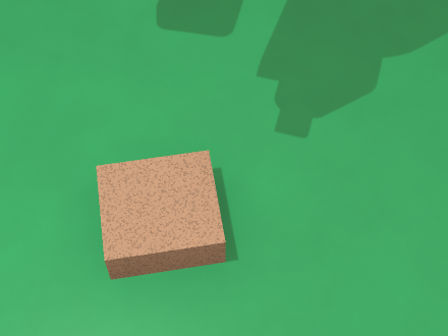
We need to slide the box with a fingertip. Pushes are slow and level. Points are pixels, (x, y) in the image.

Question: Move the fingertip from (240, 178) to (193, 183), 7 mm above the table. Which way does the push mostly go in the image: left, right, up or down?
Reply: left

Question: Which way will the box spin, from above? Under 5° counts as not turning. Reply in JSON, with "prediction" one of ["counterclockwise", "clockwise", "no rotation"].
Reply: {"prediction": "counterclockwise"}
